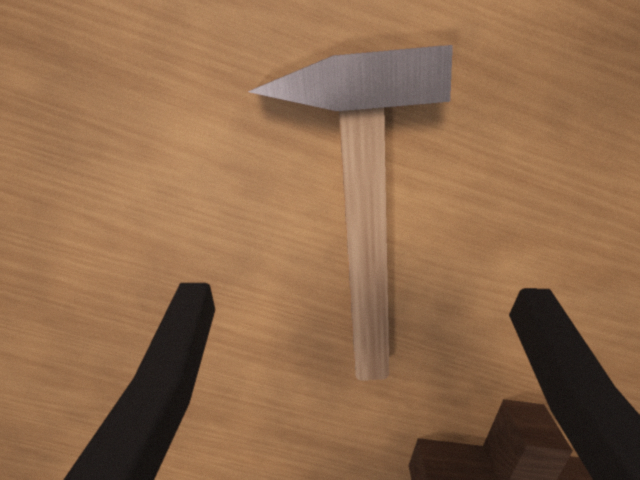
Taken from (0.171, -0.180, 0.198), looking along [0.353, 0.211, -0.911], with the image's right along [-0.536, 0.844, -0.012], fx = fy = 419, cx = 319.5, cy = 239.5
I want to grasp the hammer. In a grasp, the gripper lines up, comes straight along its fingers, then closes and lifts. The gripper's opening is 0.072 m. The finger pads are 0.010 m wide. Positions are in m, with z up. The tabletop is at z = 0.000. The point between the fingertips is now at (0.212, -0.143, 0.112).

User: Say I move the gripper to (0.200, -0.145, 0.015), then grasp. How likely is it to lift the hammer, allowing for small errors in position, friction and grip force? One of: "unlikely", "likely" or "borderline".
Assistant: borderline
